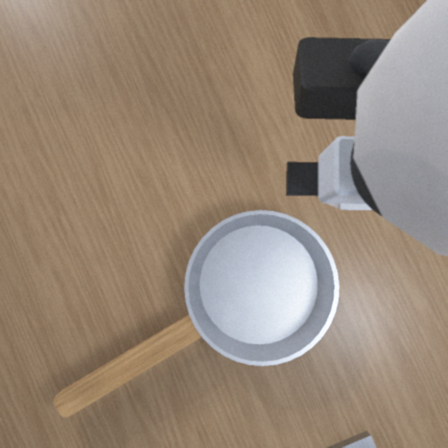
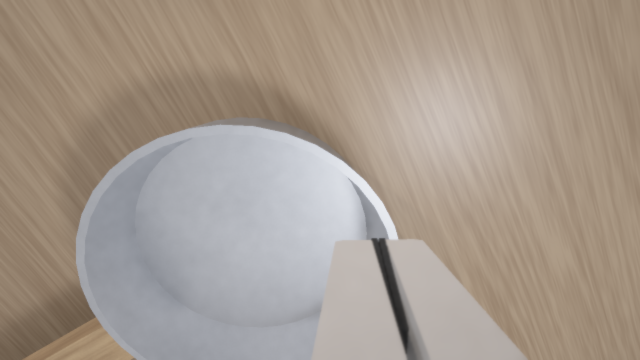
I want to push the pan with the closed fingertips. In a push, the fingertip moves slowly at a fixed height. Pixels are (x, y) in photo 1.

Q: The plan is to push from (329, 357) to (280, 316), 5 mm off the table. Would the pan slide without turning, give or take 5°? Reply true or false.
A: true
